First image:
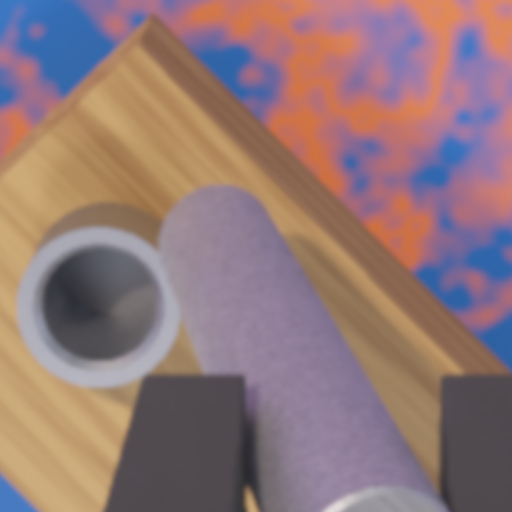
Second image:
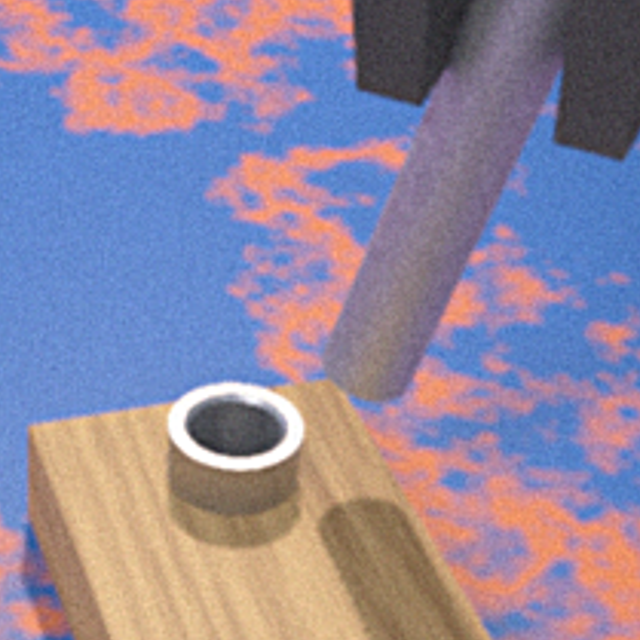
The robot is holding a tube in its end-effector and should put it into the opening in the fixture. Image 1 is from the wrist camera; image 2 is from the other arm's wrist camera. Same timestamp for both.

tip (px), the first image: (216, 242)
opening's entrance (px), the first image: (98, 307)
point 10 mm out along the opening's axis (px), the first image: (85, 347)
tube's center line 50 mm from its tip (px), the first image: (328, 468)
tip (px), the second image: (365, 369)
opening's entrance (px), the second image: (235, 425)
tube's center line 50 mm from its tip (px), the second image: (518, 30)
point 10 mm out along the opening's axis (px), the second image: (241, 361)
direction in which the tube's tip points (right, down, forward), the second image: [-0.19, 0.65, 0.74]
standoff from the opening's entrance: 7.4 mm
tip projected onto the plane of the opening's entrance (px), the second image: (358, 416)
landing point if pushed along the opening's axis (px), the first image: (221, 217)
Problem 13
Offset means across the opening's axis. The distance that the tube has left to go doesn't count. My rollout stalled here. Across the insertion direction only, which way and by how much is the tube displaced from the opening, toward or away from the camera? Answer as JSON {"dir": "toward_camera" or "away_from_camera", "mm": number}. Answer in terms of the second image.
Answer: {"dir": "away_from_camera", "mm": 4.4}
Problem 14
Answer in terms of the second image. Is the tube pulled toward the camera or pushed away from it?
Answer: pushed
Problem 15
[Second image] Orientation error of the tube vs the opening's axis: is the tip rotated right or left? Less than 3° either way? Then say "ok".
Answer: left
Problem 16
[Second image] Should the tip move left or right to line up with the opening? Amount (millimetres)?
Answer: left, 15.2 mm
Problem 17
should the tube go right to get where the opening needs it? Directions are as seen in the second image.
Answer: no
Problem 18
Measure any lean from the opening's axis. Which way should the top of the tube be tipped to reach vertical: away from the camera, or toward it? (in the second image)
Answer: away
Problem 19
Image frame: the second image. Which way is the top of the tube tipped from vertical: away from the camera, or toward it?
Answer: toward
